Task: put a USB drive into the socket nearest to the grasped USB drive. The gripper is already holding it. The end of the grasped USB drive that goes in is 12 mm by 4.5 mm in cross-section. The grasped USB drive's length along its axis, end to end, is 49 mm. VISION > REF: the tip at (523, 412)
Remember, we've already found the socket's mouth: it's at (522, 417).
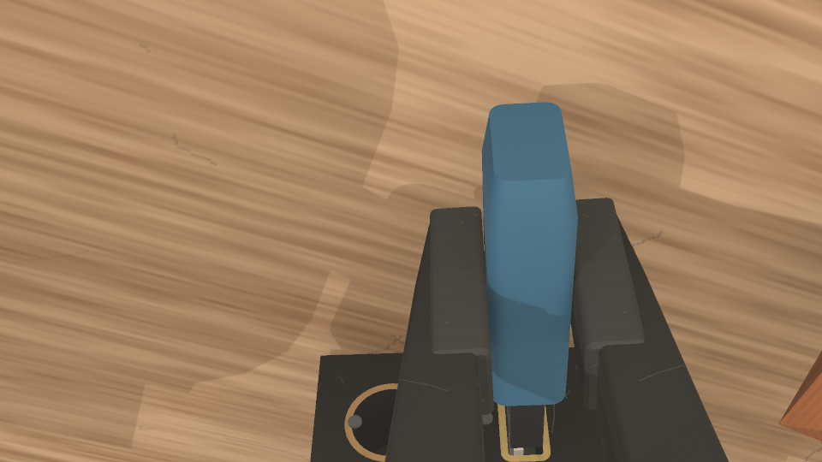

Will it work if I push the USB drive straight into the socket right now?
Yes. It's lined up and straight, so push it straight in.
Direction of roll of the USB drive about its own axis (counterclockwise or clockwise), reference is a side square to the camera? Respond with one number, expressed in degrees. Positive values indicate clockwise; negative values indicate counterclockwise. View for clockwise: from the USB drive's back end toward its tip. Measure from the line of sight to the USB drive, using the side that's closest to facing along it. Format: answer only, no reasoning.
-5
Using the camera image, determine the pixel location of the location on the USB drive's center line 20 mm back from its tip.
(525, 318)
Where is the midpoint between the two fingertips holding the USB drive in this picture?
(521, 234)
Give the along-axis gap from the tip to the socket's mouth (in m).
0.0013
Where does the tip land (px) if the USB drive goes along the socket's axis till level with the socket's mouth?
(523, 417)
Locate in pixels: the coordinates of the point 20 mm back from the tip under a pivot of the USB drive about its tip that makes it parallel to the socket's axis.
(526, 319)
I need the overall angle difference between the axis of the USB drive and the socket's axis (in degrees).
0
